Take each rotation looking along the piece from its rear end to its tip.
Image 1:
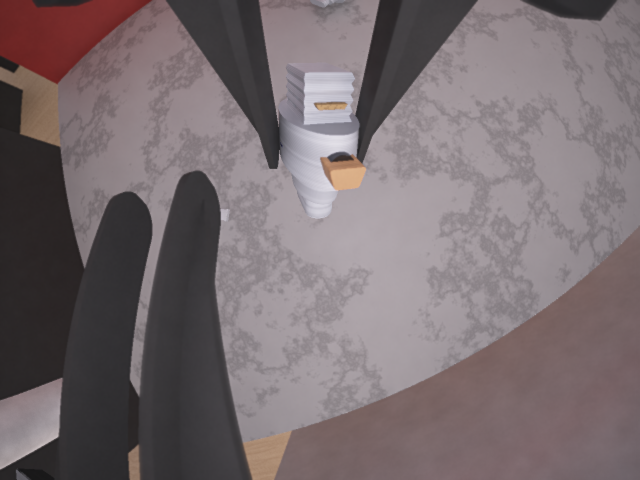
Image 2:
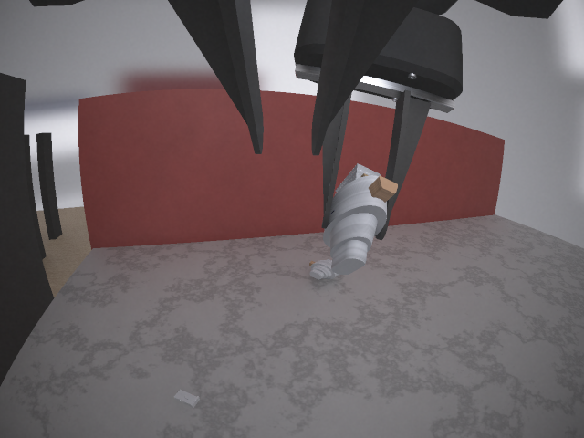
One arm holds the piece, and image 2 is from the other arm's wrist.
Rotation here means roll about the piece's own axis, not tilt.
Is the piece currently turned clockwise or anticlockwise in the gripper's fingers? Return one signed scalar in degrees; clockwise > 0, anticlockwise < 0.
-16.7
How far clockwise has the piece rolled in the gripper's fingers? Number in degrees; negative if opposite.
-16.7
